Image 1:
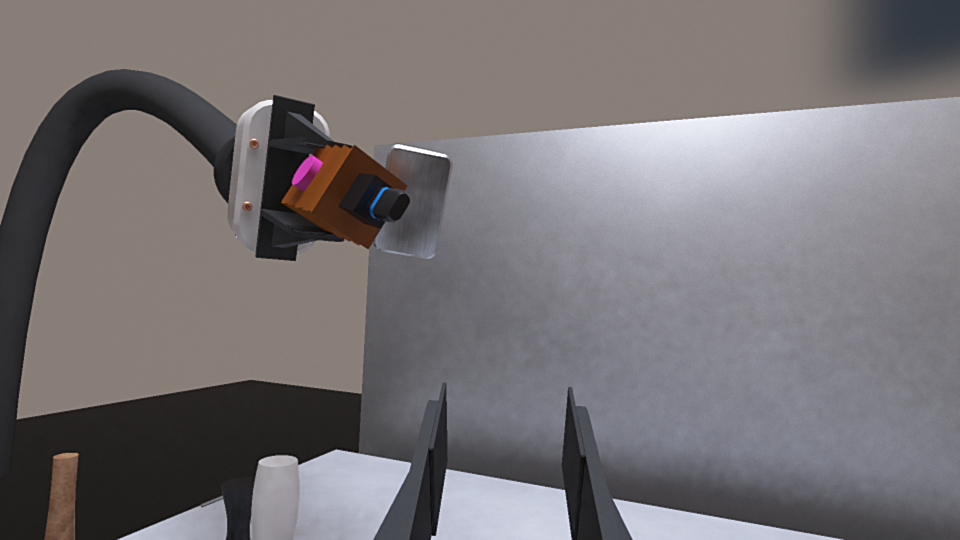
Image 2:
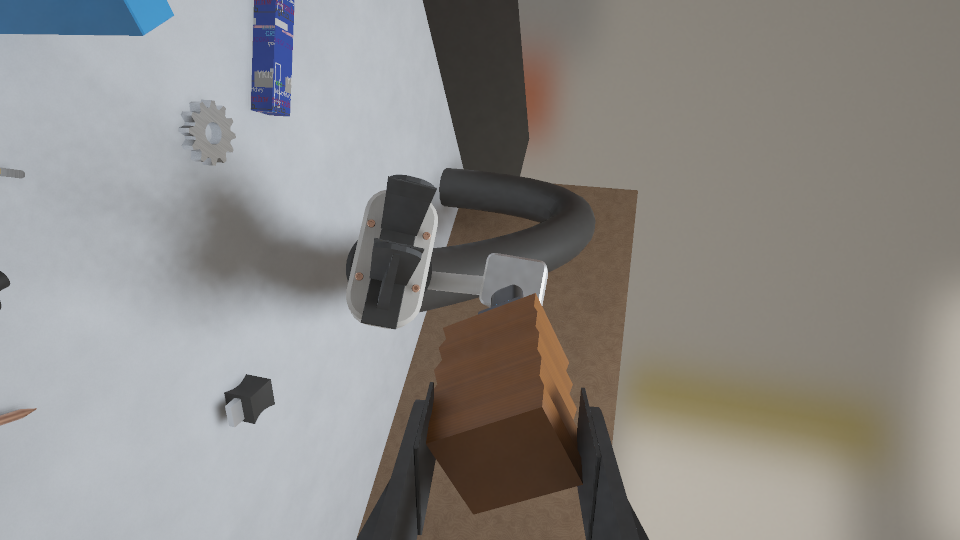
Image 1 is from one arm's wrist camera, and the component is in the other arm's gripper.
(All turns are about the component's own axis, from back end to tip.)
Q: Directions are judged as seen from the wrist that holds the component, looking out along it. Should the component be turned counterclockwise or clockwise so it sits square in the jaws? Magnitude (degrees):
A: clockwise, 25 degrees
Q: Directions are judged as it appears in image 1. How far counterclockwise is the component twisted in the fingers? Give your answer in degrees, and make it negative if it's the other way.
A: -25
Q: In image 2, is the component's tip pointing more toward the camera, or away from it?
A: away
